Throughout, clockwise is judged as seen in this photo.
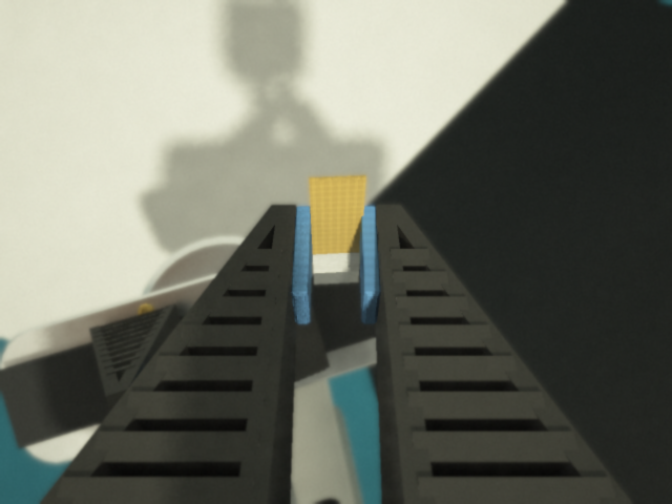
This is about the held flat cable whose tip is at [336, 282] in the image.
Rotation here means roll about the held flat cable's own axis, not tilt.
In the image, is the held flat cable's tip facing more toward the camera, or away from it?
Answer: Away
